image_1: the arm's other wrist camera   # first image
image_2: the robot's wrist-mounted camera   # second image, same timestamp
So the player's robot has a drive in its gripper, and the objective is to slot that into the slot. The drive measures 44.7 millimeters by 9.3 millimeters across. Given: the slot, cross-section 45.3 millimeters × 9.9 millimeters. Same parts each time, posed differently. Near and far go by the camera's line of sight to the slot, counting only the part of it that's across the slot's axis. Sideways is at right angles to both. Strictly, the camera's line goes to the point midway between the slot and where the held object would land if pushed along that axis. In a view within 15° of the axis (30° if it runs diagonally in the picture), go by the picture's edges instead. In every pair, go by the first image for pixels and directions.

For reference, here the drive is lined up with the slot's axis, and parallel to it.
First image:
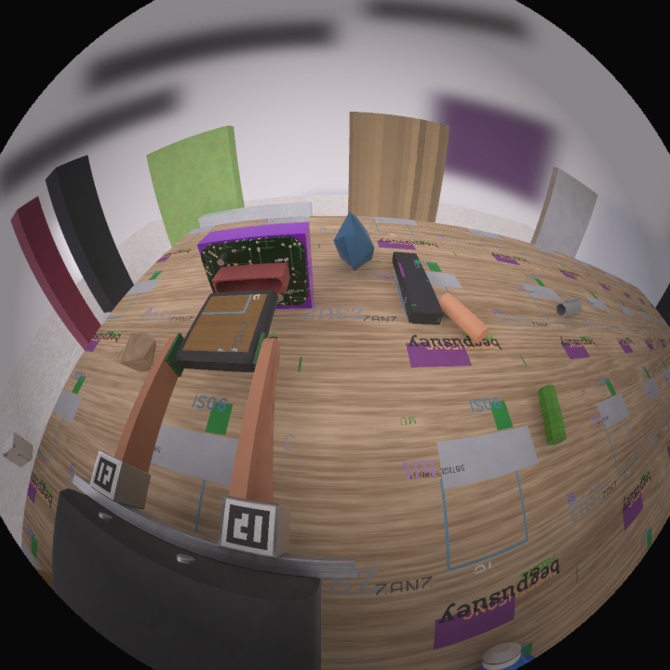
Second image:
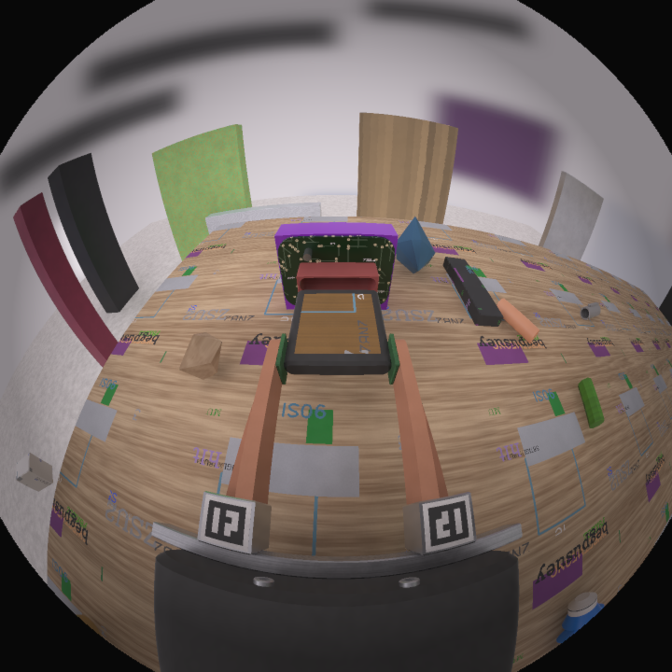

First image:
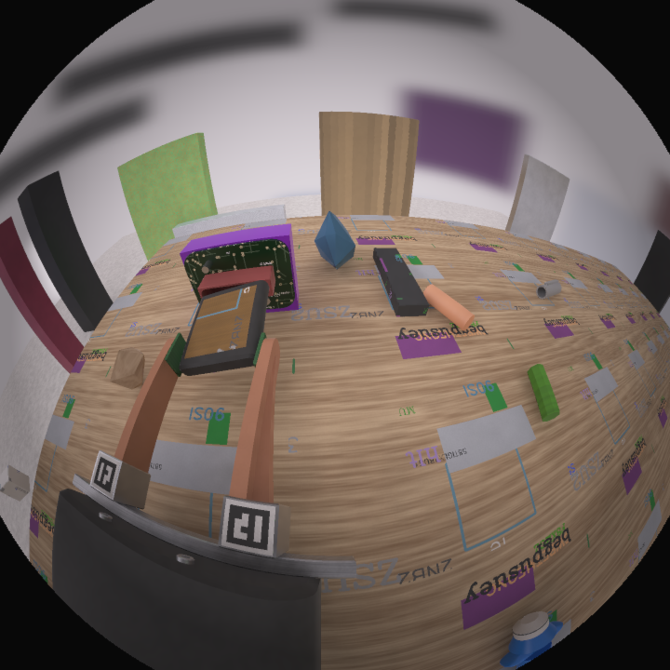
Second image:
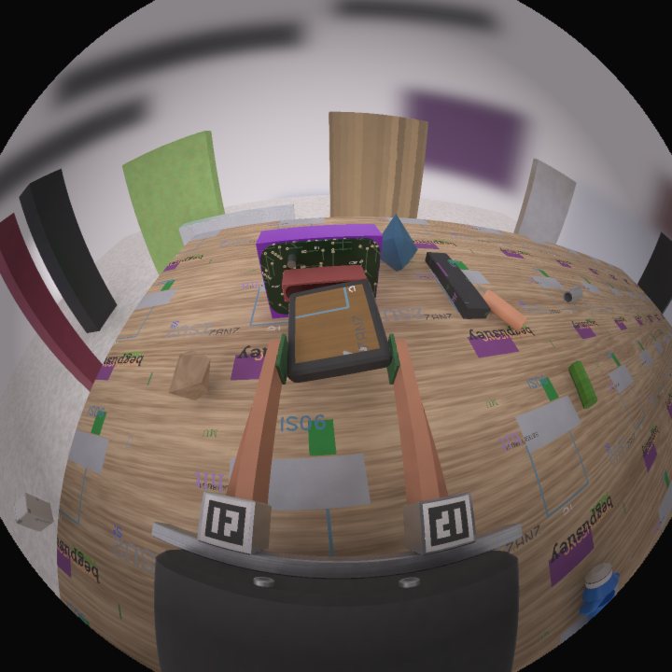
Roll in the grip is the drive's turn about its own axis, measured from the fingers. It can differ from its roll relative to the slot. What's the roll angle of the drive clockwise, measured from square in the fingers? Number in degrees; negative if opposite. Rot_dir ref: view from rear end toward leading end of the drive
-9

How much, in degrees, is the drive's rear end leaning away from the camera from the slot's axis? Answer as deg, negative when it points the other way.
5

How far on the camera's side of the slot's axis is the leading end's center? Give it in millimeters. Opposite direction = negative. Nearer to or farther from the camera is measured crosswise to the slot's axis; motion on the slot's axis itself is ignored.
4.1

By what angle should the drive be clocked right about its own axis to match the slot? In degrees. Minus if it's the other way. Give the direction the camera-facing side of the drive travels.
10

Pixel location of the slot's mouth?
(234,292)

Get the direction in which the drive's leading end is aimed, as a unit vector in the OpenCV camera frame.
[-0.10, -0.78, 0.62]

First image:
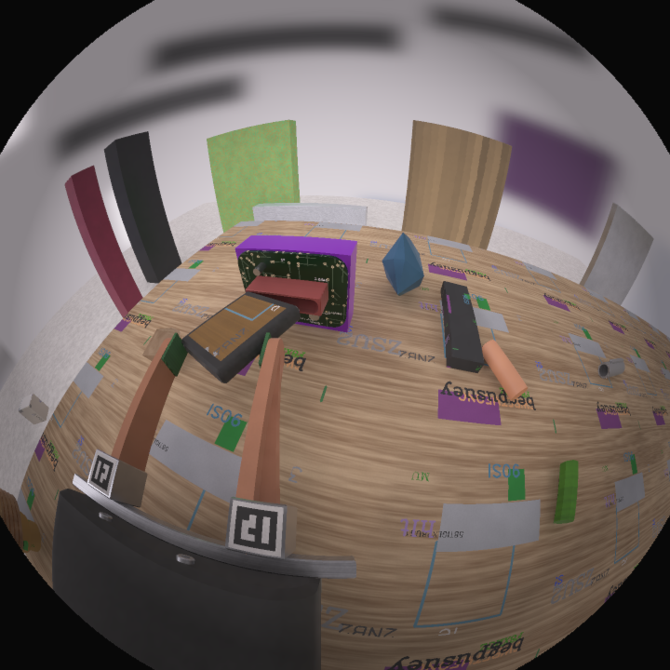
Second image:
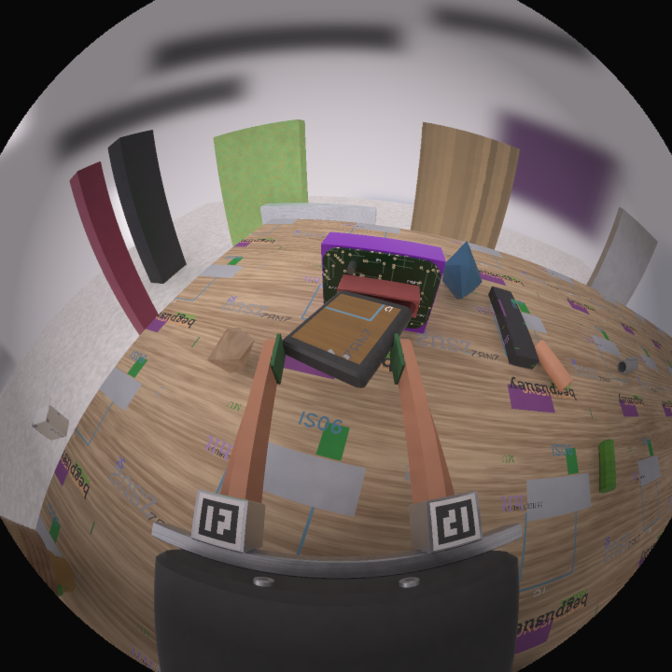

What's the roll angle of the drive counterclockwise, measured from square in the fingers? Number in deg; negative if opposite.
8

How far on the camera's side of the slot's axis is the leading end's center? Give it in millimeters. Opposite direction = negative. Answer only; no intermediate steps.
3.0

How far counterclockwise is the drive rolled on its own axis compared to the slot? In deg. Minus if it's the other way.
8

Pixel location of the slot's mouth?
(281,302)

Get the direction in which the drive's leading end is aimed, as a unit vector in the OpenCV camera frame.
[0.56, -0.58, 0.59]

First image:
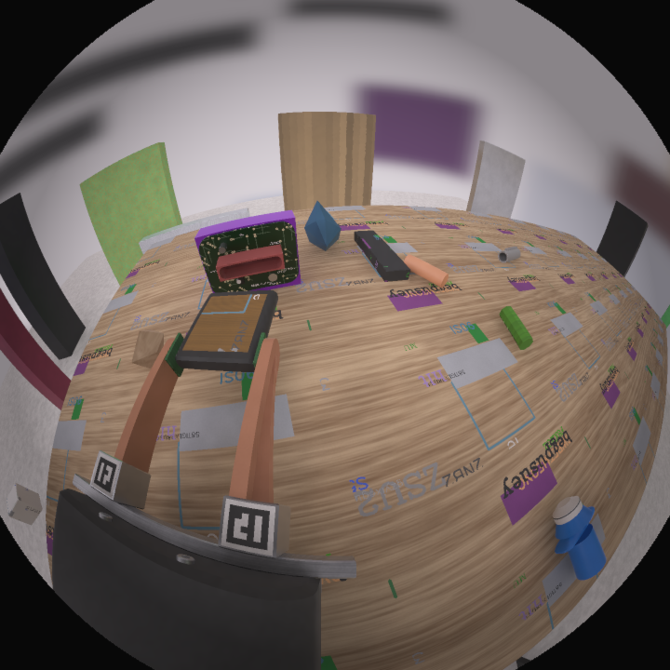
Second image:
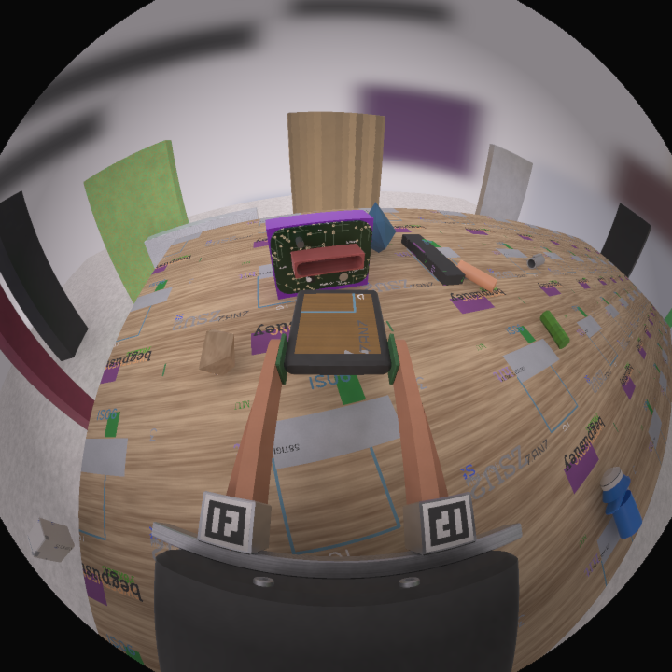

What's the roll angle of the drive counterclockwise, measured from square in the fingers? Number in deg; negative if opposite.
0

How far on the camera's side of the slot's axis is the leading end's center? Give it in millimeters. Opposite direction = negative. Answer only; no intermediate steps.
-1.5

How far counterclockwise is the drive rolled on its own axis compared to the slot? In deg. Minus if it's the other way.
1

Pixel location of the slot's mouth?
(250,267)

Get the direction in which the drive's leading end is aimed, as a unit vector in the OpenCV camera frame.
[0.01, -0.72, 0.69]
